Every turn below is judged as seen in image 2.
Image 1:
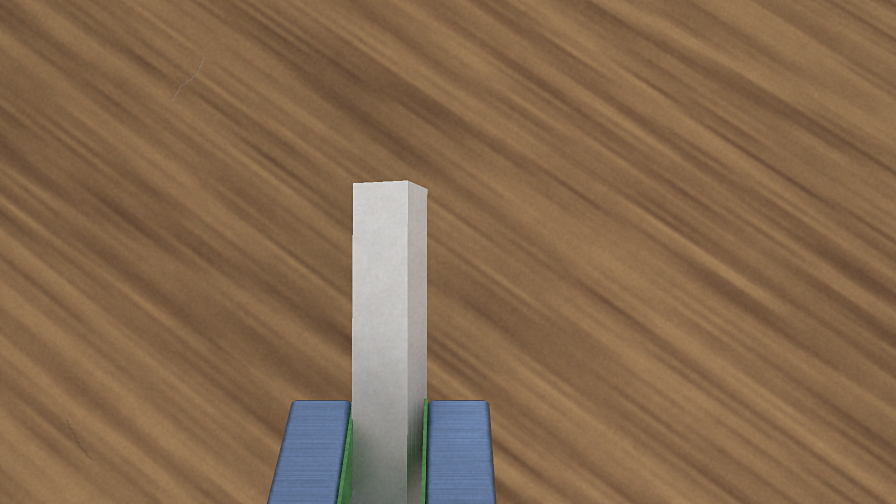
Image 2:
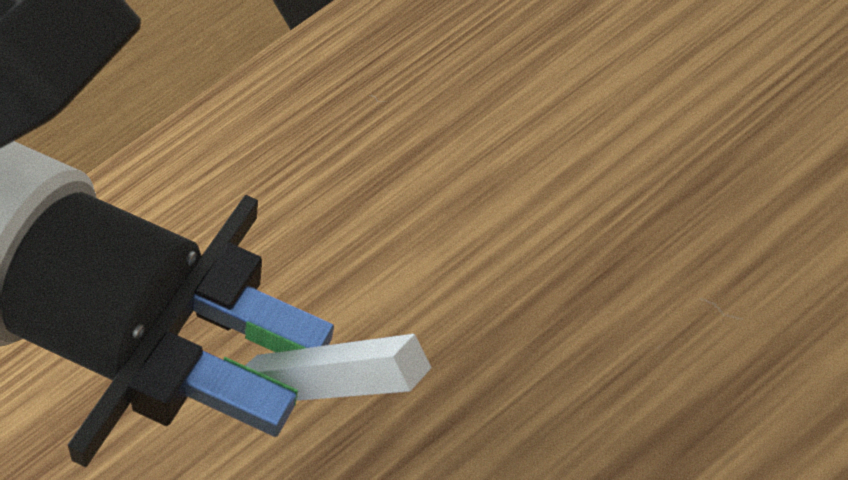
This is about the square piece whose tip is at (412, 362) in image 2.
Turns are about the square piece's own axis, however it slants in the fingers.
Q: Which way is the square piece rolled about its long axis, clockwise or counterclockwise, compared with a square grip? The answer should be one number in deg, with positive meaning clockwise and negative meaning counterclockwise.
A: +17.0
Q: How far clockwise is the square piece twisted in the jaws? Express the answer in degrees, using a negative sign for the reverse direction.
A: +17.0
